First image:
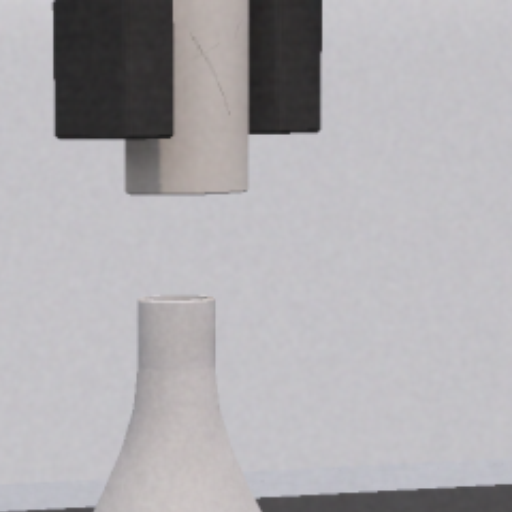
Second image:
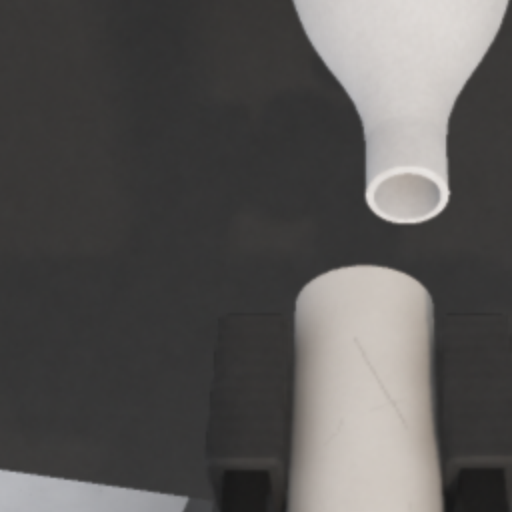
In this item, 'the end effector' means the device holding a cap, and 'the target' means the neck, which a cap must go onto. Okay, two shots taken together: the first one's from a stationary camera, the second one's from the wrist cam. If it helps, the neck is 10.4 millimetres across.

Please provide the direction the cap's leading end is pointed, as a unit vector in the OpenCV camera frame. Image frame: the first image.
[0.02, 0.98, 0.18]
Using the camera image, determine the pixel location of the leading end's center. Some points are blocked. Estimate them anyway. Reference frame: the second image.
(364, 307)
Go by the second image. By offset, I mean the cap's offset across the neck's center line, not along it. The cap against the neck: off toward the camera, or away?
away
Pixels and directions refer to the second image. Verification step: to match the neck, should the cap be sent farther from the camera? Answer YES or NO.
NO
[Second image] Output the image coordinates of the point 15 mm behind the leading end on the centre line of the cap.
(364, 413)
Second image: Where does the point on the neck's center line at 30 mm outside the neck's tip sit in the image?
(413, 399)
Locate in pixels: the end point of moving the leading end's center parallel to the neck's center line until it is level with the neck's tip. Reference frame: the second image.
(364, 222)
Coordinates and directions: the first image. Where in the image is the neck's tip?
(176, 298)
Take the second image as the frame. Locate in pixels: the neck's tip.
(407, 196)
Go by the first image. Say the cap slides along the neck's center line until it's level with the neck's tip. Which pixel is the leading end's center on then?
(186, 293)
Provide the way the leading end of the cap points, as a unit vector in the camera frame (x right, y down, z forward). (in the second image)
[-0.02, -0.81, 0.59]
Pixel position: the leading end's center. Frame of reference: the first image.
(186, 192)
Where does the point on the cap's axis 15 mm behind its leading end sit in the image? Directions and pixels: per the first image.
(185, 80)
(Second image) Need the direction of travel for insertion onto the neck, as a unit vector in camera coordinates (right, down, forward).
[-0.02, -0.81, 0.59]
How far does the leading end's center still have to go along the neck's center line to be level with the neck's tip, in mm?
13.8 mm
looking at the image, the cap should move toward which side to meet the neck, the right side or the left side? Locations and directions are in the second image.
the right side
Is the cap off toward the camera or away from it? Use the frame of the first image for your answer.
away
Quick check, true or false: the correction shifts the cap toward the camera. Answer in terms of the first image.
True
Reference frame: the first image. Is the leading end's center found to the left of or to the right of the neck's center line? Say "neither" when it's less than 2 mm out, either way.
neither
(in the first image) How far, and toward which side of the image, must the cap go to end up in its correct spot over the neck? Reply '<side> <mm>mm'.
left 1.4mm
